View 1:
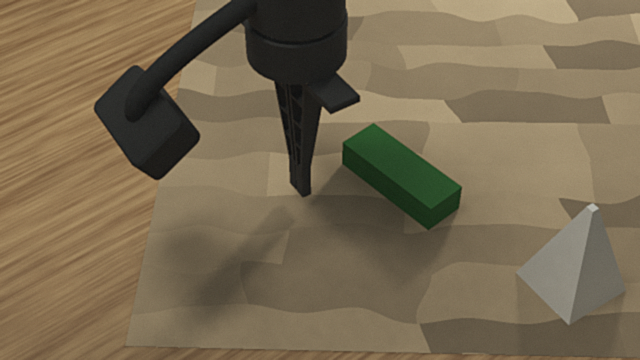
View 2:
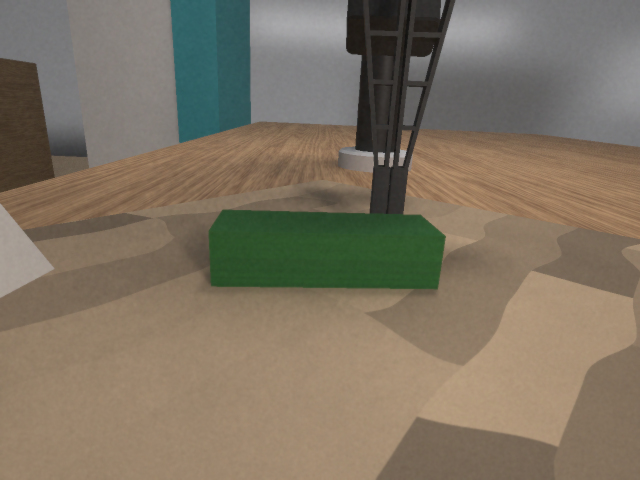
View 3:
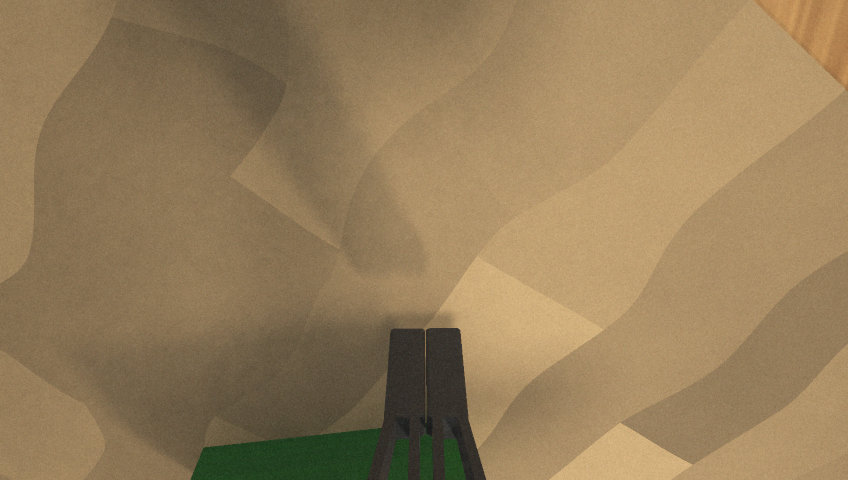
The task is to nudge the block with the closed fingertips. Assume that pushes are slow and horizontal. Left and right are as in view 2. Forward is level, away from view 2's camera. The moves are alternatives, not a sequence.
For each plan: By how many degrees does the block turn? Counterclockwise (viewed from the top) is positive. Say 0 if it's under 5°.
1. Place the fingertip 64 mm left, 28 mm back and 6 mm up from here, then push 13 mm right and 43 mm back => 26
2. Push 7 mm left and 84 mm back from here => -44
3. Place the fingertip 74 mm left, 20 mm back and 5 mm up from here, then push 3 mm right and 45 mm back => 19
